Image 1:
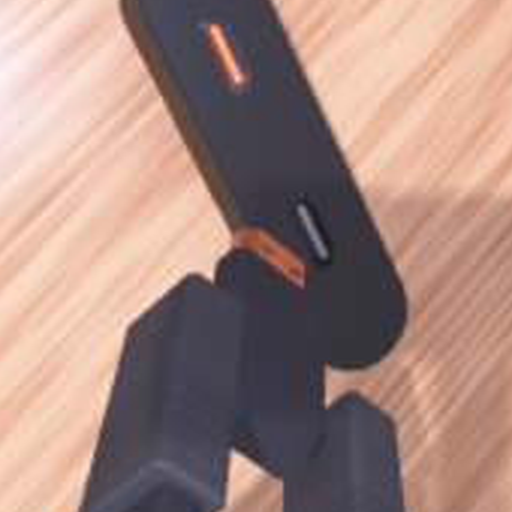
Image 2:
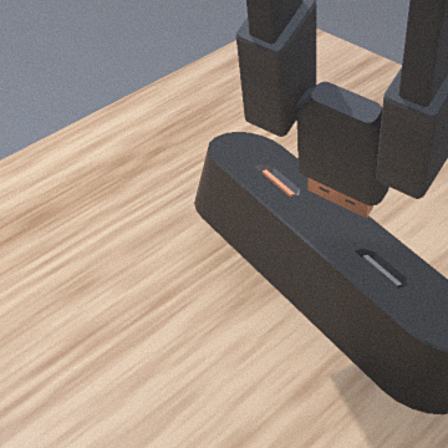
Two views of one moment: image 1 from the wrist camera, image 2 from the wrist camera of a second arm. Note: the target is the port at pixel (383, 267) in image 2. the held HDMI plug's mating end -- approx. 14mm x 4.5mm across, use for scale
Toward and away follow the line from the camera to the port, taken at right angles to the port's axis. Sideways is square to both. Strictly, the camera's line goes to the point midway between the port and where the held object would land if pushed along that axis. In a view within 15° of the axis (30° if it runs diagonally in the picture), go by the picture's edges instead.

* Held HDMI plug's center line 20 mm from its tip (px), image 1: (267, 334)
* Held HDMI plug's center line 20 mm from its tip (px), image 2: (343, 154)
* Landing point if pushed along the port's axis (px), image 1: (238, 236)
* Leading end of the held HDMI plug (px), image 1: (272, 253)
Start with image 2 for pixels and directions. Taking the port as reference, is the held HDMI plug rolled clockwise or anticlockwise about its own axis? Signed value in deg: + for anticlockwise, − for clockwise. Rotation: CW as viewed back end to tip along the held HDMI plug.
24
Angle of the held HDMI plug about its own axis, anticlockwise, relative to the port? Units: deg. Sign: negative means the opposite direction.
24
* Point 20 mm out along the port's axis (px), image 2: (409, 198)
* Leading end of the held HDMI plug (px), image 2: (342, 196)
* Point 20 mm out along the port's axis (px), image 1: (357, 249)
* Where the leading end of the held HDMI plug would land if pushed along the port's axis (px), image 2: (319, 262)
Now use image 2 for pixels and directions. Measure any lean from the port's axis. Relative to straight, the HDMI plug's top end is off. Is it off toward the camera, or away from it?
toward
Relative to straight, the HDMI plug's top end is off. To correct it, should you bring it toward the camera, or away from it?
away
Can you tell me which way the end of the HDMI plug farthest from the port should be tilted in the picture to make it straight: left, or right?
Right
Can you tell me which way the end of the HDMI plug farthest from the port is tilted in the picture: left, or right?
Left
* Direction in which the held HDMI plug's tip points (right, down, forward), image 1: [-0.02, -0.46, 0.89]
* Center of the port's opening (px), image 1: (314, 232)
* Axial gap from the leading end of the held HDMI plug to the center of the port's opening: 19 mm
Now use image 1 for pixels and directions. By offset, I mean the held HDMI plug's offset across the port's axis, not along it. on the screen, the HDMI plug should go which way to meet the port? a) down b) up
b
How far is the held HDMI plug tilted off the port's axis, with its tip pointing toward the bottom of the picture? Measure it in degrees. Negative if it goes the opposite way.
-32
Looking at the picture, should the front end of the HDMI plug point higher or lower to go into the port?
lower
